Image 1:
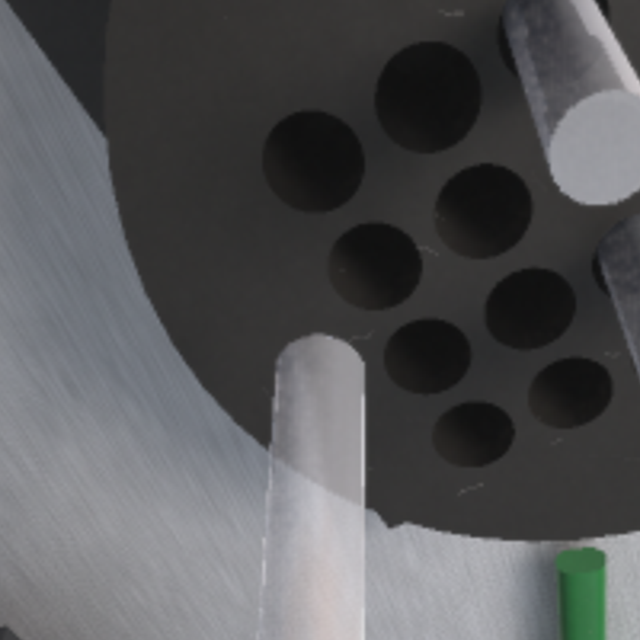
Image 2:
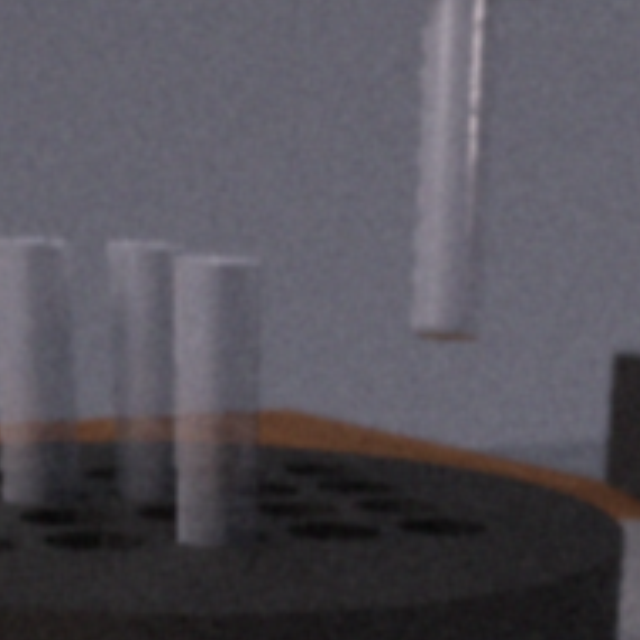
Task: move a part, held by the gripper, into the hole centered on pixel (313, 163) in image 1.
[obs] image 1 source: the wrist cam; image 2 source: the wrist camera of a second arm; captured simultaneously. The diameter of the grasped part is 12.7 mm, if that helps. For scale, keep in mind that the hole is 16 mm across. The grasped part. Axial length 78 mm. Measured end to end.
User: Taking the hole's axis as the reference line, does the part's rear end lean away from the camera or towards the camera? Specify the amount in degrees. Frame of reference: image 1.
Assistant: away, 10°
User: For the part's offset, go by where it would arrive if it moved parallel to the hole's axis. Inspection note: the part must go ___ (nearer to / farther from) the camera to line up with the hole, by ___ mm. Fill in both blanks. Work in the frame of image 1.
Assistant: Nearer to, 17 mm
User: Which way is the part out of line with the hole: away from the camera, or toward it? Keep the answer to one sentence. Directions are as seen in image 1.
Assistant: It is out of line away from the camera.
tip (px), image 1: (320, 365)
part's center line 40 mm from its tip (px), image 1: (313, 590)
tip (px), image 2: (448, 337)
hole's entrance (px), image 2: (442, 527)
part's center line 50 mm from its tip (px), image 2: (462, 36)
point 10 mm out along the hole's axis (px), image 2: (444, 469)
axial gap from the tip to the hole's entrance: 0.030 m
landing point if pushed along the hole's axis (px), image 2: (441, 509)
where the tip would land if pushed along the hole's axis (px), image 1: (326, 264)
